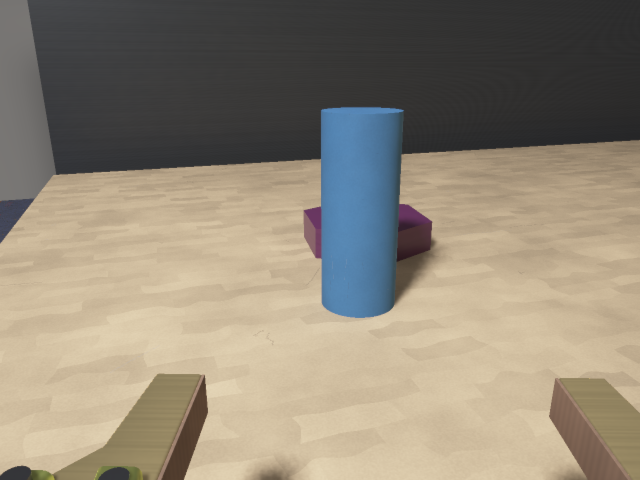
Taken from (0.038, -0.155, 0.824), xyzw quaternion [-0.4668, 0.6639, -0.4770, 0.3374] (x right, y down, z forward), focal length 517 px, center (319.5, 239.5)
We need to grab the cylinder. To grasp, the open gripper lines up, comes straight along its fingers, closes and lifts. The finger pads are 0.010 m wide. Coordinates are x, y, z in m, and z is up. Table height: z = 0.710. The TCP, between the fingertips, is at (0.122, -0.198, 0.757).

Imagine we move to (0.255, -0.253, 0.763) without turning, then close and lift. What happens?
It's held firmly, and lifts cleanly.

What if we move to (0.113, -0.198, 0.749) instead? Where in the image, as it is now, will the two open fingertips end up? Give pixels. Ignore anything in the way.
(216, 455) and (581, 460)

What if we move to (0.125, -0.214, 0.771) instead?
(274, 320) and (611, 323)

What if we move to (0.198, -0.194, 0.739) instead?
(169, 319) and (376, 321)

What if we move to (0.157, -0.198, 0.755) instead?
(189, 330) and (456, 333)

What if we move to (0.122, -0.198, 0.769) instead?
(201, 346) and (558, 349)
